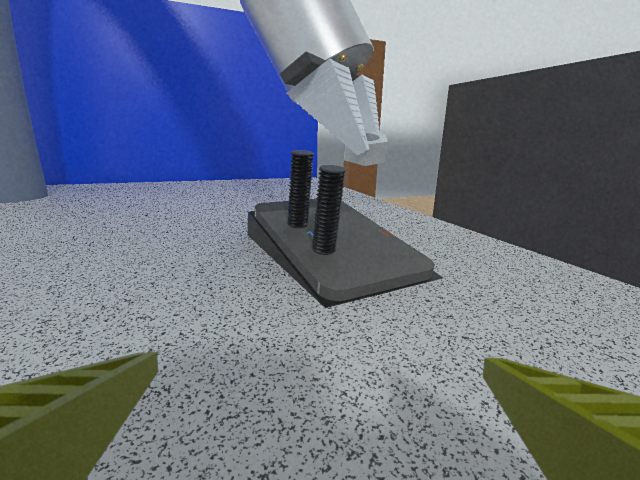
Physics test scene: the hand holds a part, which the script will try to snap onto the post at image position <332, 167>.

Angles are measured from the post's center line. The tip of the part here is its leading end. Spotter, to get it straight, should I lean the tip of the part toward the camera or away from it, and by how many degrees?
Toward the camera, 9°
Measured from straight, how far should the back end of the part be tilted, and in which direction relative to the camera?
9°, away from the camera
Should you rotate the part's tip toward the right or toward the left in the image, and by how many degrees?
Toward the left, 2°
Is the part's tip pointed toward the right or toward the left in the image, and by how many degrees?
Toward the right, 2°
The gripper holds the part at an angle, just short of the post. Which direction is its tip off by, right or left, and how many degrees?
Right, 2 degrees
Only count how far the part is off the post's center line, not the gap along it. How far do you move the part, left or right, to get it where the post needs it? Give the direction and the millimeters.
17.9 mm left
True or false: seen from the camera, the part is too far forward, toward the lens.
False
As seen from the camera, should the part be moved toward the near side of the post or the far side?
near
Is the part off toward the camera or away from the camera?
away from the camera
